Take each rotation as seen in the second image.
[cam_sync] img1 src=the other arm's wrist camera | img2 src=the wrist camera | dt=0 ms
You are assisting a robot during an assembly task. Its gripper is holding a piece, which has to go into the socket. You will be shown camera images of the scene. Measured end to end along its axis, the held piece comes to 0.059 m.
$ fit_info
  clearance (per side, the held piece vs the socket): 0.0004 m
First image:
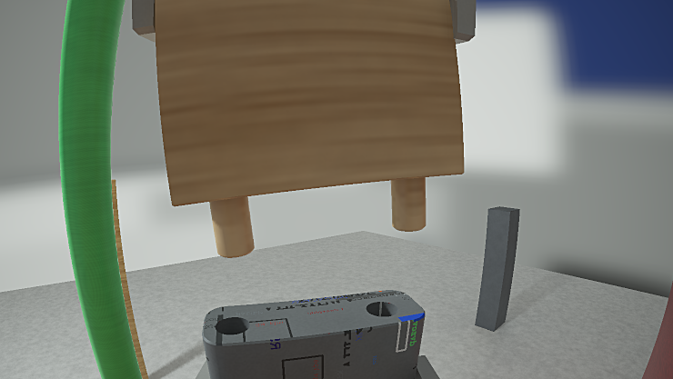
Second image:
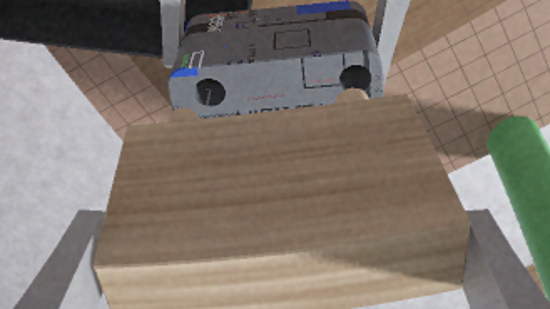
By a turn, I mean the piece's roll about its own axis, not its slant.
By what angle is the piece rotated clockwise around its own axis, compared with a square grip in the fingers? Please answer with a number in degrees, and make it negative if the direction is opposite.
-5
